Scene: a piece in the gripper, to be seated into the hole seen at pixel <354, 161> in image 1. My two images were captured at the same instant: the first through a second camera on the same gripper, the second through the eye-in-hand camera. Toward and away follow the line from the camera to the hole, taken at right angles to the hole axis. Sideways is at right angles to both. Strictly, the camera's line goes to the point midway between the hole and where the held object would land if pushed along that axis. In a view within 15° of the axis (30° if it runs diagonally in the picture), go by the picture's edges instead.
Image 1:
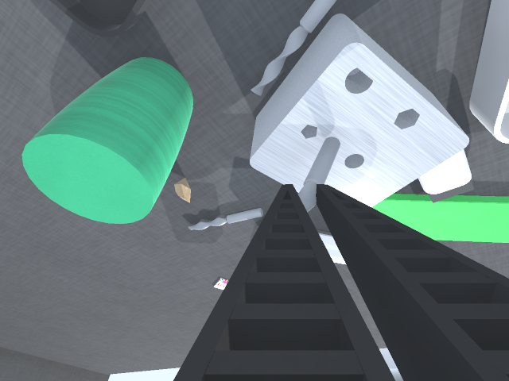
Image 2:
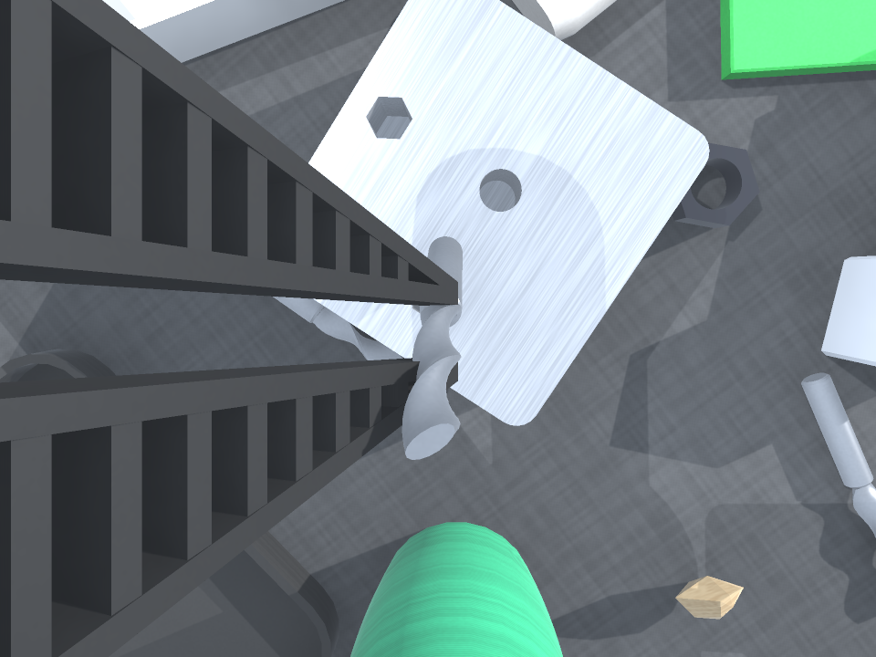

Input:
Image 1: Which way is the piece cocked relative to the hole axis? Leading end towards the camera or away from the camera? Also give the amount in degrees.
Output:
away, 9°

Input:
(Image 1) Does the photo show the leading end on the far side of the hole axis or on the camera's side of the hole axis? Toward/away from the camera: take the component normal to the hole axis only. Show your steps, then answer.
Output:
Leading end at (332, 142), hole at (354, 161)
Gap along the axis ≈ 2.4 mm
Pushed straight in, it lands at (331, 139)
Its miss has a component of 26.5 px towards the camera
Scale that way ≈ 1.67 px/mm
Offset = 26.5 / 1.67 = 15.9 mm
=> camera's side

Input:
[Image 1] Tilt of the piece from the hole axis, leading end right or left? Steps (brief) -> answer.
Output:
Leading end at (332, 142)
30 mm back along its center line: (313, 184)
If it were straight, that would be at (342, 190)
The difference has a component of 26.3 px left
At about 2.77 px/mm, that's 26.3 / 2.77 = 9.5 mm
Its back end leans asin(9.5 / 30) = 18° that way, so its leading end points right
=> right
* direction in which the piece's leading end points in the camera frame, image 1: [0.42, -0.64, 0.64]
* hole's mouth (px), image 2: (500, 190)
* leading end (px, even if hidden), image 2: (445, 251)
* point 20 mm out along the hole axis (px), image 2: (506, 176)
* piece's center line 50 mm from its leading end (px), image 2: (436, 362)
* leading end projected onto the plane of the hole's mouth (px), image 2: (445, 252)
